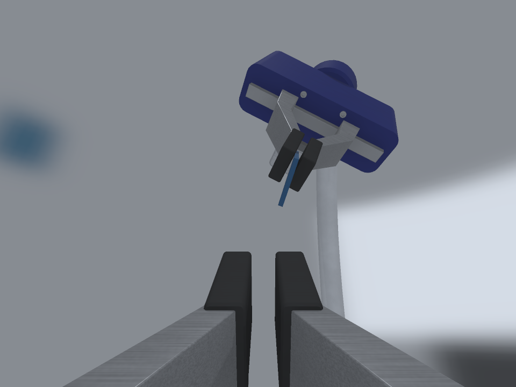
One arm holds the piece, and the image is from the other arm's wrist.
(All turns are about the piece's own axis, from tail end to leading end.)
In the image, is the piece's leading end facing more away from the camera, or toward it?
toward
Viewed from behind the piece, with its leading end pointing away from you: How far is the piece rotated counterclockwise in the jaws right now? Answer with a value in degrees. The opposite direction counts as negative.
-9.0
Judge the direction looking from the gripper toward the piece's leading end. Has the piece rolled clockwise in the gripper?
yes
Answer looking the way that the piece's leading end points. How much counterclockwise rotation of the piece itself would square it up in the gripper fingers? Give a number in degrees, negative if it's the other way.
+9.0
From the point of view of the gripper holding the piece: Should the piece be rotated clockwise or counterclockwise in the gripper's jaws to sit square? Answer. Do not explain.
counterclockwise
